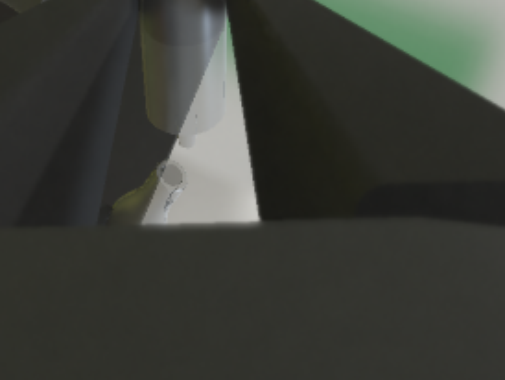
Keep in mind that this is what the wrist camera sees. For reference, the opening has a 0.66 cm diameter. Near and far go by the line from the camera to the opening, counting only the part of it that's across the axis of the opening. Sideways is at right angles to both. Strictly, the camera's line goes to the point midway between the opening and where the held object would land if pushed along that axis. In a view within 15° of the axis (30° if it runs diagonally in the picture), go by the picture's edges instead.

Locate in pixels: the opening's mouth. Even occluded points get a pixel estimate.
(171, 174)

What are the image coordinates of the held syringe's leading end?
(187, 141)

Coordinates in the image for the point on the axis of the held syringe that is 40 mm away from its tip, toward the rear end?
(183, 19)

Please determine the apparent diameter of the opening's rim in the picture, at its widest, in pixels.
24 px

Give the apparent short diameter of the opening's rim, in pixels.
19 px

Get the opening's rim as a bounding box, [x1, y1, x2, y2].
[160, 164, 182, 186]

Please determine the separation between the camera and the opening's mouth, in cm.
17.1 cm

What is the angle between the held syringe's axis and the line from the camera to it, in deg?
45°

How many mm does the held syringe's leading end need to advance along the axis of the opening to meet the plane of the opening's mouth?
10.4 mm

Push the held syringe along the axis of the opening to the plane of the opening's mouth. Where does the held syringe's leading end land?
(172, 162)

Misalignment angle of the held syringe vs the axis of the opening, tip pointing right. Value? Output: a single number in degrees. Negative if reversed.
+26

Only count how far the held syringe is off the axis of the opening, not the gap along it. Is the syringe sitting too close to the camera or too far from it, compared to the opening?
Too far

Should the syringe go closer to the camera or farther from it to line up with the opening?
Closer
